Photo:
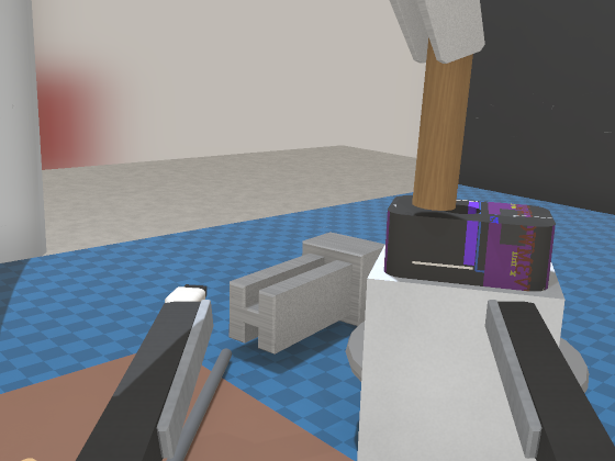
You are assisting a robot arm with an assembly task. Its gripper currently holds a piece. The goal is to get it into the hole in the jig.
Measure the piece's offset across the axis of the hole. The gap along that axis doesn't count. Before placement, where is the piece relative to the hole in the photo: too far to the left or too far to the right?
It's too far to the left.

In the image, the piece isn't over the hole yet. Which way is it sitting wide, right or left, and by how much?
Left, 7 mm

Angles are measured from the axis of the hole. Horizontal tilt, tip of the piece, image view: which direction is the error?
Left

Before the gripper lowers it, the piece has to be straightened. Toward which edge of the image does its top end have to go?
Left

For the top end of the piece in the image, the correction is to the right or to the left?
left

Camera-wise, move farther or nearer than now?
Farther

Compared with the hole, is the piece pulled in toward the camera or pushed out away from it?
Pulled in
